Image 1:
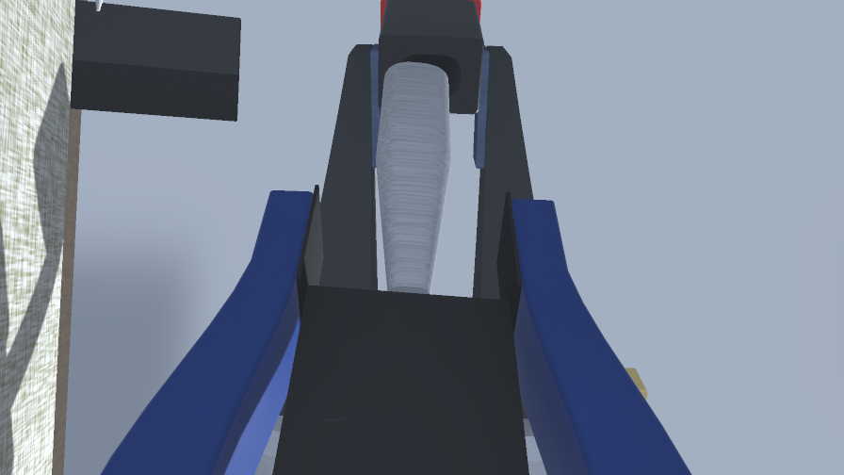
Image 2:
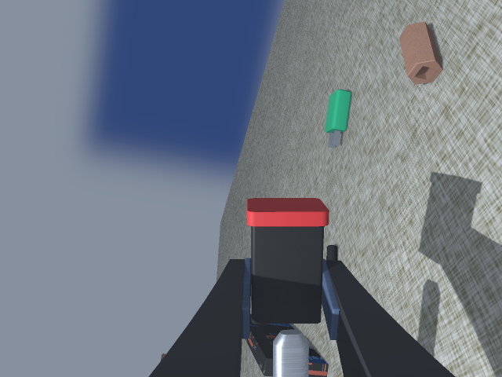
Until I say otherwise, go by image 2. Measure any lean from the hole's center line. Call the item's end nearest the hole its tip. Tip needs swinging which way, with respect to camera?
Toward the camera.
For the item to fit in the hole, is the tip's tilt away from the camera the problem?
Yes
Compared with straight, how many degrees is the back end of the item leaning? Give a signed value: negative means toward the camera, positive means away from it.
-9°
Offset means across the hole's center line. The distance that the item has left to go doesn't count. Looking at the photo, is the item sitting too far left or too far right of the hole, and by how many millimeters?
Too far right, 2.7 mm
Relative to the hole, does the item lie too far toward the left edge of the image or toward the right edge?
It lies too far toward the right edge.
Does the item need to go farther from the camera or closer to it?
Closer to the camera, by 4.8 mm.
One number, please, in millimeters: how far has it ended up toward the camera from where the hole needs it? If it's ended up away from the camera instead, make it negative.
-4.8 mm
